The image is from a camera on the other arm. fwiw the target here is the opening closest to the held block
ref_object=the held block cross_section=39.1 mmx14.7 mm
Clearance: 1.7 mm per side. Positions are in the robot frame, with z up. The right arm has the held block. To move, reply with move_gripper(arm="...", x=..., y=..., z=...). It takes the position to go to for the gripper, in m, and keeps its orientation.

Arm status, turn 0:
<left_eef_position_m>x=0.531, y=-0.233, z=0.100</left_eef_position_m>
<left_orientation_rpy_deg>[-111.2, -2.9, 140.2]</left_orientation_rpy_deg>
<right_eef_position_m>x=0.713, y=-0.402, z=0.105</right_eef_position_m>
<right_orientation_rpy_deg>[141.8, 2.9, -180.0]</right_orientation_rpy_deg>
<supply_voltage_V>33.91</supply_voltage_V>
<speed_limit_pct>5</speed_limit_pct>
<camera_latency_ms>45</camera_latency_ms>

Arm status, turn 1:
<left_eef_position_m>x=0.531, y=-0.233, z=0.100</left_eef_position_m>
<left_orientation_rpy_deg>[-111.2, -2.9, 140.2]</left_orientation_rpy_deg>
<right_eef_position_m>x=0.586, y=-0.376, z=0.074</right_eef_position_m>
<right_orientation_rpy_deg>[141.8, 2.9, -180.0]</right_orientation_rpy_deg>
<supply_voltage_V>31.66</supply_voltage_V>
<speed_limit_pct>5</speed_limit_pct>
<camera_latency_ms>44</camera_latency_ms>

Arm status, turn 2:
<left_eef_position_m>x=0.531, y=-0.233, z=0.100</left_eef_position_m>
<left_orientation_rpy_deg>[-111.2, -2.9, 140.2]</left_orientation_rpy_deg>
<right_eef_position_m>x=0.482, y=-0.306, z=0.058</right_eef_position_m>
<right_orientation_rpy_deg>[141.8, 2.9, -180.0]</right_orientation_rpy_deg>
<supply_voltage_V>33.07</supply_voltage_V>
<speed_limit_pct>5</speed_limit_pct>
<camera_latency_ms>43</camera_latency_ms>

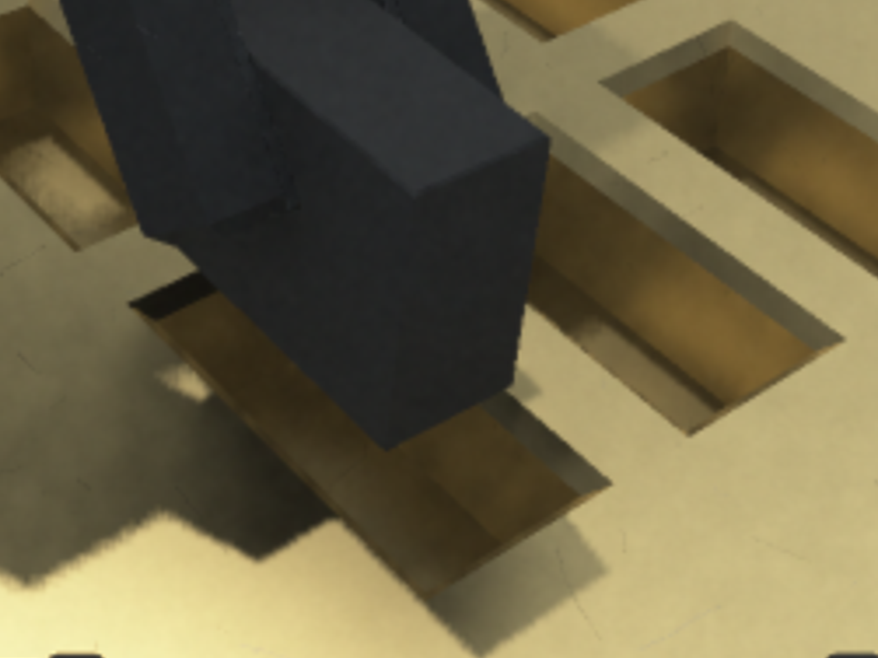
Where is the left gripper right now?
x=0.531, y=-0.233, z=0.100
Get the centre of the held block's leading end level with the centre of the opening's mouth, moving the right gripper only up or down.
move_gripper(arm="right", x=0.482, y=-0.306, z=0.051)
